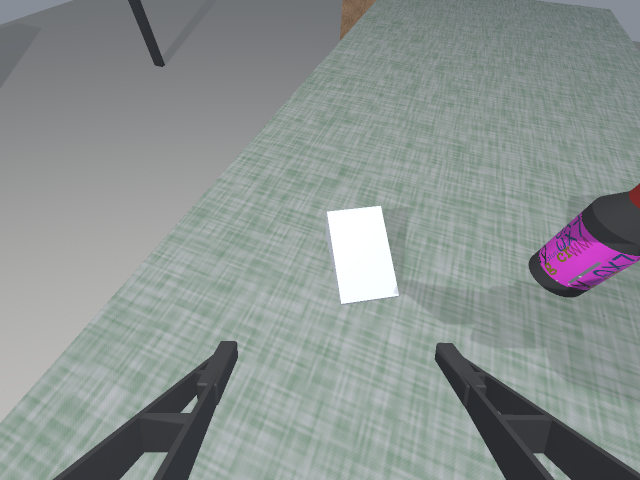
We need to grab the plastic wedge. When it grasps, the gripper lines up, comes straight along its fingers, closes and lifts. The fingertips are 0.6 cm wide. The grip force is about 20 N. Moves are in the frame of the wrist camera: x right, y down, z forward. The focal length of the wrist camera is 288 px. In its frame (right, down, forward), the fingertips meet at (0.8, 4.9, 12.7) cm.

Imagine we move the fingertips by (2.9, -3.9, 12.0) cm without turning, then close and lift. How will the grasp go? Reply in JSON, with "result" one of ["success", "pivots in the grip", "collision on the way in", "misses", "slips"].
{"result": "misses"}

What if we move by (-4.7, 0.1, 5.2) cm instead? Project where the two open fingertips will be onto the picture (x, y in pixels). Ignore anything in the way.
(186, 319) and (326, 320)

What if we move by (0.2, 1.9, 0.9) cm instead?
(247, 382) and (431, 384)
